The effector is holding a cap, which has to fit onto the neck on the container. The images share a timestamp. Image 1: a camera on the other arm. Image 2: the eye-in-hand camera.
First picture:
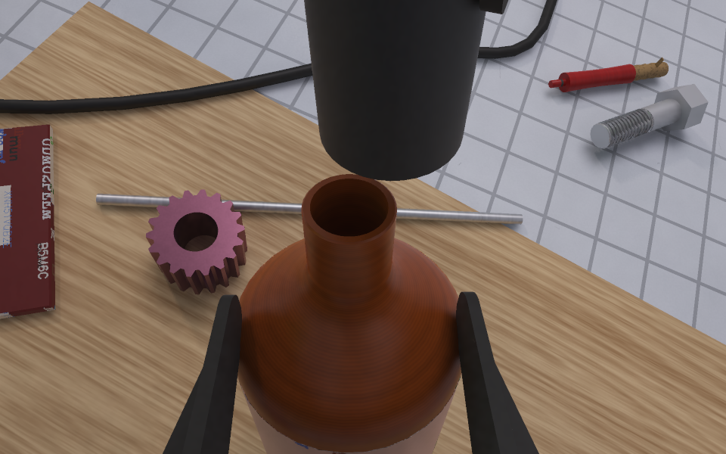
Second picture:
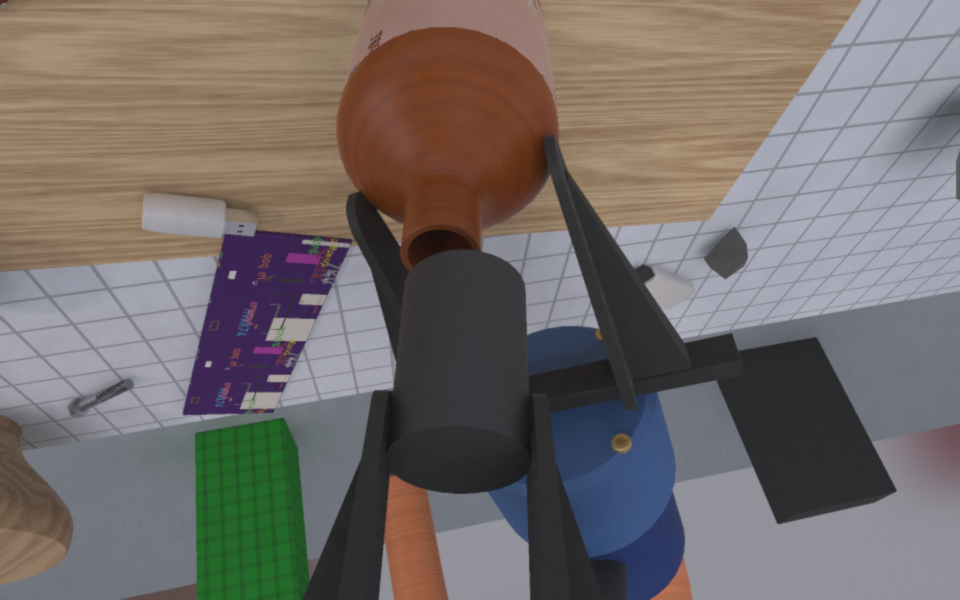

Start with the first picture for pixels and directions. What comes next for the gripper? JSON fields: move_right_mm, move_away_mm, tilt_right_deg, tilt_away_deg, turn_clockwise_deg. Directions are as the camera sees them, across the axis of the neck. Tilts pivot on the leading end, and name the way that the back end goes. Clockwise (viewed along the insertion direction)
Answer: {"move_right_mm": -5.4, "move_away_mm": -2.5, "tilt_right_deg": 2, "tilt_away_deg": 4, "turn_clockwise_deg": 0}
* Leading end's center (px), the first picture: [391, 128]
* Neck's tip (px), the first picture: [349, 206]
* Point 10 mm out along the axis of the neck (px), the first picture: [349, 154]
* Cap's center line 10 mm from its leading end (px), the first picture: [393, 63]
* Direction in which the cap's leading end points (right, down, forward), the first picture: [0.01, 0.59, 0.81]
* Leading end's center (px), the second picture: [465, 290]
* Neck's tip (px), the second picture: [440, 255]
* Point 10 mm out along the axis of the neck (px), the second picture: [438, 296]
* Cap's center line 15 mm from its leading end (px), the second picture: [462, 371]
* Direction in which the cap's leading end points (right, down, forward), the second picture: [0.01, -0.77, 0.64]
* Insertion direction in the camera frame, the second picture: [0.00, -0.72, 0.70]
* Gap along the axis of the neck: 12.4 mm
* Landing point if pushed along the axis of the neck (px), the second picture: [466, 237]
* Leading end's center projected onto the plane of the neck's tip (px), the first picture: [386, 194]
